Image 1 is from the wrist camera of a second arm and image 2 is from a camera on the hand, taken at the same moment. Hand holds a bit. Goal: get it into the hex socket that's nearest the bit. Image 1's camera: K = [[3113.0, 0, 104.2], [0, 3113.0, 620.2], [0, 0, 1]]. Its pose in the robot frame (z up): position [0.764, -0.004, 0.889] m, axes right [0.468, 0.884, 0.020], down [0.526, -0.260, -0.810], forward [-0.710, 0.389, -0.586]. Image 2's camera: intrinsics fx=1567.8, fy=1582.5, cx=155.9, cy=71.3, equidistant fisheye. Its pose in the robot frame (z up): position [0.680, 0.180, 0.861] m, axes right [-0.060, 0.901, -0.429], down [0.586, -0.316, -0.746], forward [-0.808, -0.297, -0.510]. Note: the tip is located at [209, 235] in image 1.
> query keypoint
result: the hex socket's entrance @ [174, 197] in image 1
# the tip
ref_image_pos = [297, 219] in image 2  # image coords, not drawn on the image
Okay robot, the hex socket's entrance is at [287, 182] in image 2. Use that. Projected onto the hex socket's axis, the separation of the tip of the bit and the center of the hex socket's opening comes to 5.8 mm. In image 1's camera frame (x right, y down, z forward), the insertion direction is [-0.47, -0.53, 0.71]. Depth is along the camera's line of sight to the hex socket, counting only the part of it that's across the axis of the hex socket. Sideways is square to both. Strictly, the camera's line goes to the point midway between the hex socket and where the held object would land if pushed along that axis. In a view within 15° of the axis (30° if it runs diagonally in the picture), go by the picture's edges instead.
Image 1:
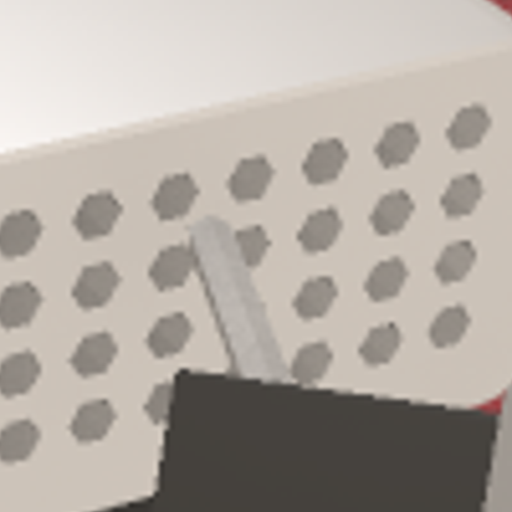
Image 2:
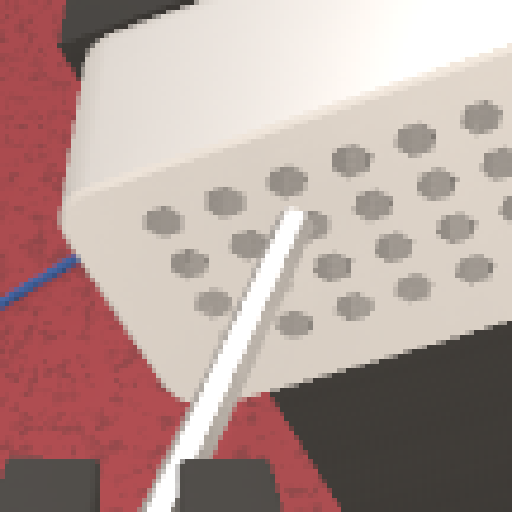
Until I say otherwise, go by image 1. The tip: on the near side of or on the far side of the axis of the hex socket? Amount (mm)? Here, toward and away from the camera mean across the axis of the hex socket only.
1.5 mm to the far side
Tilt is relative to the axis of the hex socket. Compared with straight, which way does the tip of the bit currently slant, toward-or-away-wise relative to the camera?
Away from the camera
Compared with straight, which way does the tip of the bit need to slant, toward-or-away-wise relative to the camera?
Toward the camera
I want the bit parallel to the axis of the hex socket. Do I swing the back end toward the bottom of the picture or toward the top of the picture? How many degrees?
13 deg up
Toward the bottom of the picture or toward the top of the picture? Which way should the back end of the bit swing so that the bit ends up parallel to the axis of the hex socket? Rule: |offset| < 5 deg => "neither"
up
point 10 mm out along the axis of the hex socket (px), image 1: [225, 242]
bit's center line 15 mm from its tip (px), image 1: [236, 308]
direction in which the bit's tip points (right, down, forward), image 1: [-0.14, -0.56, 0.82]
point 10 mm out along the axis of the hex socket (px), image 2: [287, 235]
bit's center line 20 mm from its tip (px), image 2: [242, 340]
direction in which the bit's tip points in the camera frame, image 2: [0.37, -0.63, 0.68]
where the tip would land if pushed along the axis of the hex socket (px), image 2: [296, 189]
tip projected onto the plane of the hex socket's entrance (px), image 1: [180, 209]
